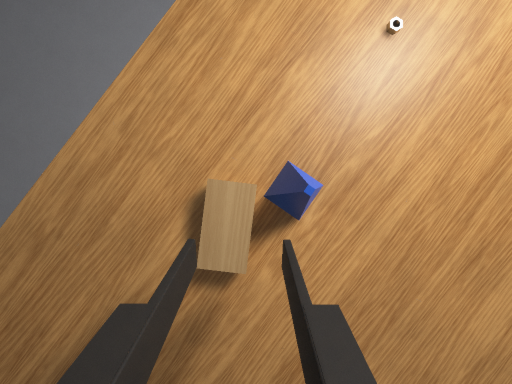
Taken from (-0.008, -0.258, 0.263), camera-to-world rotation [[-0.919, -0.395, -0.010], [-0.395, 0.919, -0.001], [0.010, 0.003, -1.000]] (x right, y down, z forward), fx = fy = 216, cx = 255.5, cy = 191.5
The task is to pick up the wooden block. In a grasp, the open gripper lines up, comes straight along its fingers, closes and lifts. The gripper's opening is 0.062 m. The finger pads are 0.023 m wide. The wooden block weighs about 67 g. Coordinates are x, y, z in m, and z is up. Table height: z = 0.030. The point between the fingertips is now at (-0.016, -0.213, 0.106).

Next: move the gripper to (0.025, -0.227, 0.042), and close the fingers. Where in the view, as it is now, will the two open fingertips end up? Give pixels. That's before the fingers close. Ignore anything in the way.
(181, 206) and (242, 206)

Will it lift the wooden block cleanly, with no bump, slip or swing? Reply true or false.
false
